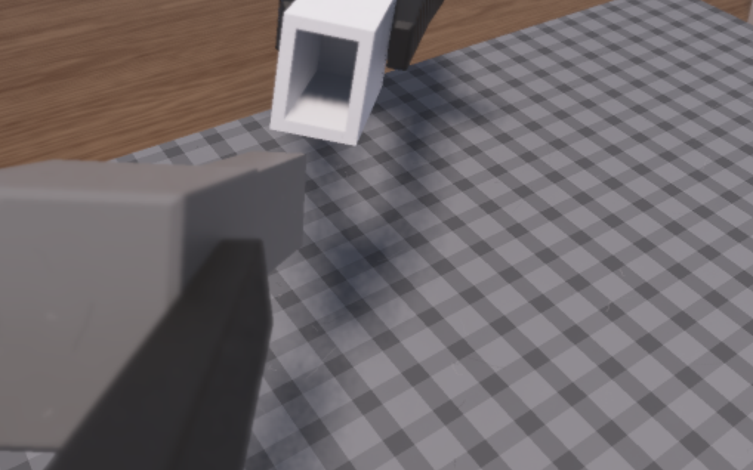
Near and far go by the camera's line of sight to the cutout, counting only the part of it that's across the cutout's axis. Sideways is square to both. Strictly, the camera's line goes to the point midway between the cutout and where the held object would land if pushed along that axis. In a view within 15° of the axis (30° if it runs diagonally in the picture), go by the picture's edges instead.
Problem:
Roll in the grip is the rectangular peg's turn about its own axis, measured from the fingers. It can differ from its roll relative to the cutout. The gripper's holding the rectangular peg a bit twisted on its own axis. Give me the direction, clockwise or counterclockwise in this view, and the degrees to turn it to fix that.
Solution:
Counterclockwise, 3°
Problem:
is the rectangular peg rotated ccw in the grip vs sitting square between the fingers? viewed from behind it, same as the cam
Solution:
no
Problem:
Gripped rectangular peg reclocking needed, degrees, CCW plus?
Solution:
+3°
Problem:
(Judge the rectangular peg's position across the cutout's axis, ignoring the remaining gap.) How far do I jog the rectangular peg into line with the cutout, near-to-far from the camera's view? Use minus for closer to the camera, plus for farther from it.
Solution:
-23 mm
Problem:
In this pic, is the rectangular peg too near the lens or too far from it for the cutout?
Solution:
Too far
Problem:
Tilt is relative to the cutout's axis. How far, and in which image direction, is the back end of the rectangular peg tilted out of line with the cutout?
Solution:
9° to the left
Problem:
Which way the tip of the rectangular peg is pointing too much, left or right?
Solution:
It points too much to the right.
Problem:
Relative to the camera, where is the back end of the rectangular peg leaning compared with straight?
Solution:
Toward the camera
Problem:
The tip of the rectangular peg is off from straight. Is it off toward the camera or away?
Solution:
away
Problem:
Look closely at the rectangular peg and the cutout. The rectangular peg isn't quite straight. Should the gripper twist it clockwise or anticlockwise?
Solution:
clockwise
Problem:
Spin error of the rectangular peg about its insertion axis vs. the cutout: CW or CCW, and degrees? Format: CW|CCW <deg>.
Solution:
CCW 9
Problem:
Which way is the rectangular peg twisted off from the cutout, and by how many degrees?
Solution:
Counterclockwise, 9°
